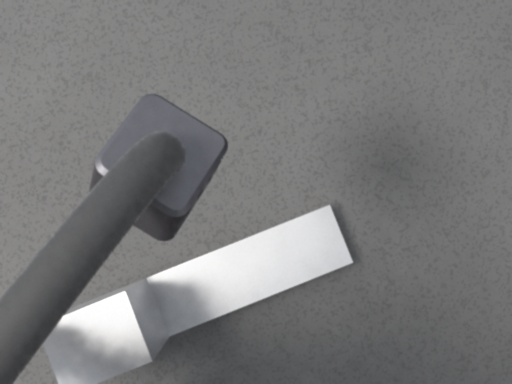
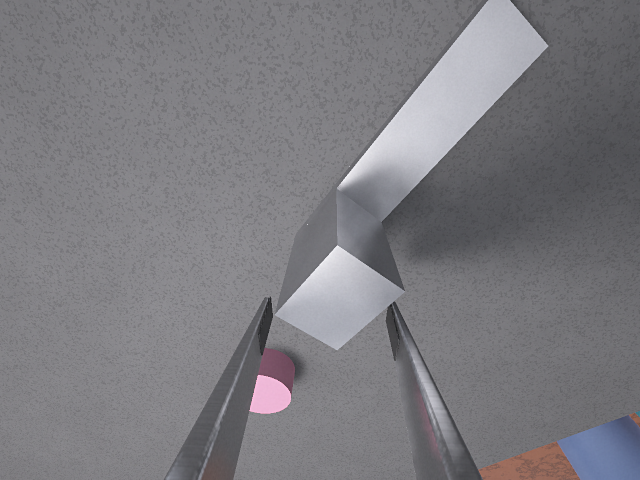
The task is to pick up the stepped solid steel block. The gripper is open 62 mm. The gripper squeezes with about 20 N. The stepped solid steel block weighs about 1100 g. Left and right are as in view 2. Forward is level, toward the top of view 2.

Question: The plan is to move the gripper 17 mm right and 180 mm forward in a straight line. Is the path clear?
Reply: Yes.
